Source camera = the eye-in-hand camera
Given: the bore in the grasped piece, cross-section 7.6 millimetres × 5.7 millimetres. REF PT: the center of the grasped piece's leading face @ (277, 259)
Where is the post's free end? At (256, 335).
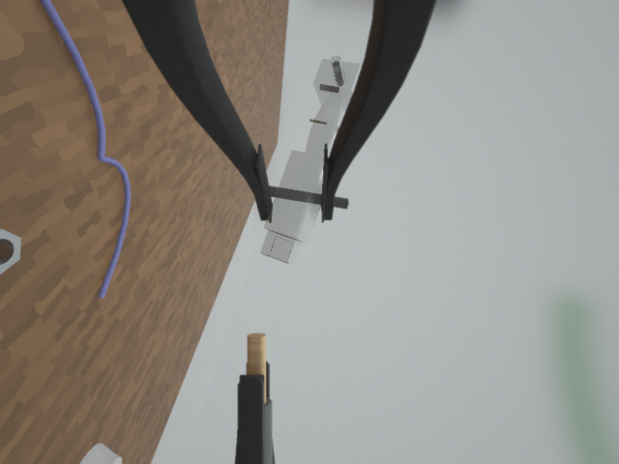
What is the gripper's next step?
Tilt the grasped piece's tail end 20° left, pivoting on its leading end. Roll it 16° counterclockwise, as seen from its tail end. Shift the grasped piece 0.0081 m left. Then guide it straight on.
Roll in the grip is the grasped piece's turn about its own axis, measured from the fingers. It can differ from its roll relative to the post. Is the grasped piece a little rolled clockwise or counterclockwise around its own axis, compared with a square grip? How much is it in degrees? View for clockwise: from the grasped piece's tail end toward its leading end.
16° clockwise
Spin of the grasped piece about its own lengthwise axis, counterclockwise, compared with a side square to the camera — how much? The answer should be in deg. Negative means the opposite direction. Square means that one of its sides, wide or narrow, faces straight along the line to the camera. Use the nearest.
-21
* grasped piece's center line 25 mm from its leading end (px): (299, 199)
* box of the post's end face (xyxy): [247, 333, 265, 337]
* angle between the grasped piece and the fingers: 65°
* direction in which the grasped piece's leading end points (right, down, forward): [-0.33, 0.94, -0.07]
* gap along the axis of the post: 0.0287 m
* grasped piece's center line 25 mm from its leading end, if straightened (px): (277, 195)
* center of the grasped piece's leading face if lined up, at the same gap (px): (256, 259)
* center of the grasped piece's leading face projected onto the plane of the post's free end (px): (277, 334)
